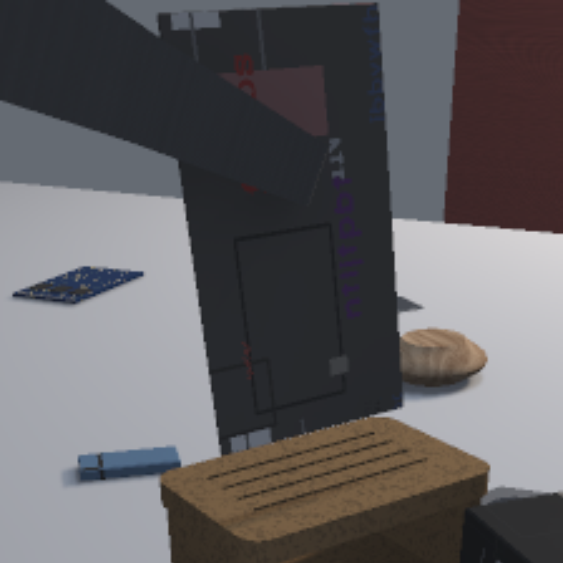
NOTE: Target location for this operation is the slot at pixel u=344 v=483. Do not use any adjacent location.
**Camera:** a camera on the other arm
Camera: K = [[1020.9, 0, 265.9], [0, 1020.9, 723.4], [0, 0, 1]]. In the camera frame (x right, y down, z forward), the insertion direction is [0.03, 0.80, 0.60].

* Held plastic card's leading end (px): [316, 430]
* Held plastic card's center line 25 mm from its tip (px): [305, 322]
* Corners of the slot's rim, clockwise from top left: [255, 508], [423, 458], [427, 460], [258, 510]
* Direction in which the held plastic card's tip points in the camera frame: [0.13, 0.88, 0.46]
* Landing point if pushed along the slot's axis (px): [316, 491]
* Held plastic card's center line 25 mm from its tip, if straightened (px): [316, 324]

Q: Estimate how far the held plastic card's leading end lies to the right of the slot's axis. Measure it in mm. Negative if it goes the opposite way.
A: -7

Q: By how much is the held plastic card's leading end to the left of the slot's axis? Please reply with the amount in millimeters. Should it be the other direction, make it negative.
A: 7

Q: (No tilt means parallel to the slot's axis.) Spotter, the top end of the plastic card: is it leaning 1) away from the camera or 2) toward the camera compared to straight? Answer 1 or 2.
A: 1

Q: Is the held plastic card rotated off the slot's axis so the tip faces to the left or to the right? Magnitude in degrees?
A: 6° right

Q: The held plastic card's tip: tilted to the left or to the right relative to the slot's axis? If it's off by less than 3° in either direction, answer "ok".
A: Right
